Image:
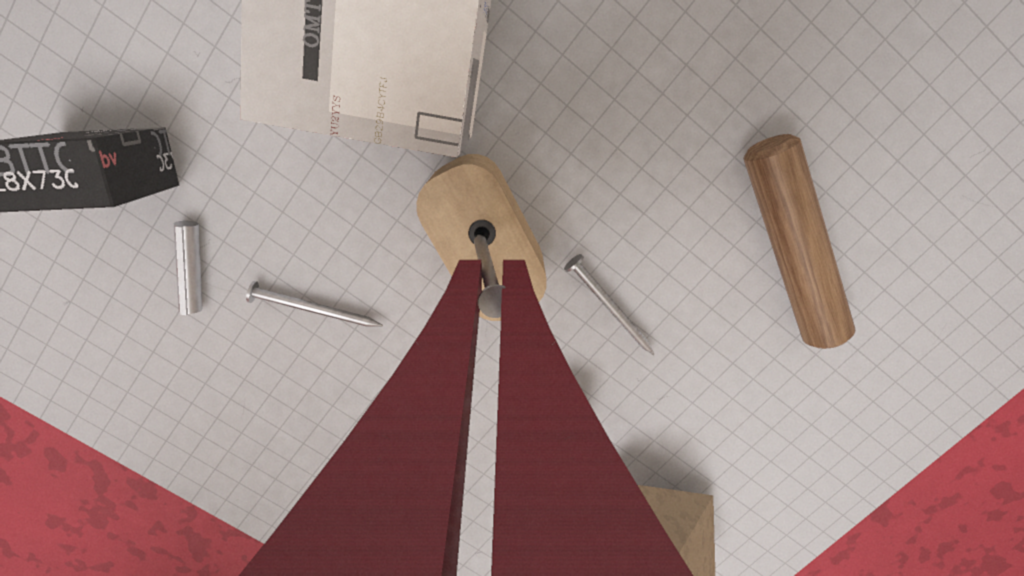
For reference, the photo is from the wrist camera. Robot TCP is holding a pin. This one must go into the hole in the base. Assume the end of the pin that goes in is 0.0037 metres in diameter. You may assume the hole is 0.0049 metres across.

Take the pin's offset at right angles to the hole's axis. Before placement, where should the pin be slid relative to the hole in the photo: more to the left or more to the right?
It should be slid more to the right.

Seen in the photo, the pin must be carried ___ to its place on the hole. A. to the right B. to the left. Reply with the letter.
A

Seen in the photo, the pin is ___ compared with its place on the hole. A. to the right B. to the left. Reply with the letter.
B

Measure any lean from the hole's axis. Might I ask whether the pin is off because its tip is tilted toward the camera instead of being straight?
Yes

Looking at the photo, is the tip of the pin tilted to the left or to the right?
To the left.

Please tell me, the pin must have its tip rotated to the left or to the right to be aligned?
To the right.

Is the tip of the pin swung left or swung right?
It's swung left.
